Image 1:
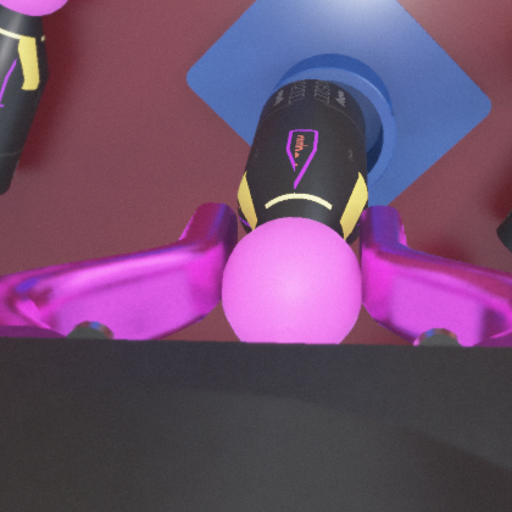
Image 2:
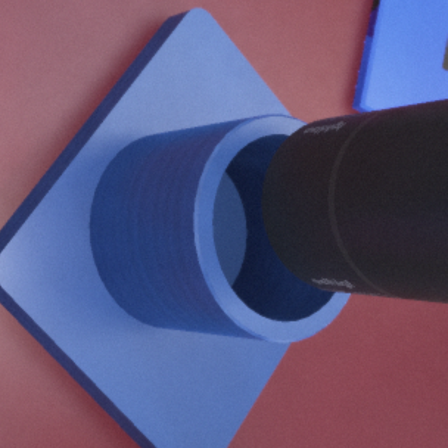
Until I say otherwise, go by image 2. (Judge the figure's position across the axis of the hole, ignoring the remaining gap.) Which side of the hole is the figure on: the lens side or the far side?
the far side

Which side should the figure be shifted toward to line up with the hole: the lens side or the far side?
the lens side

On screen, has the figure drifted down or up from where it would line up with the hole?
Up

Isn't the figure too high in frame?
Yes

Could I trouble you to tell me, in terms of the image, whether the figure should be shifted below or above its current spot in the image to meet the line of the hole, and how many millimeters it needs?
Below, 3 mm

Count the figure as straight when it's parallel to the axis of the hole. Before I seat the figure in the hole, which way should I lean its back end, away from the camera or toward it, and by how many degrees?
Away from the camera, by 11 degrees.

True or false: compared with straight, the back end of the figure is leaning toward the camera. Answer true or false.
true
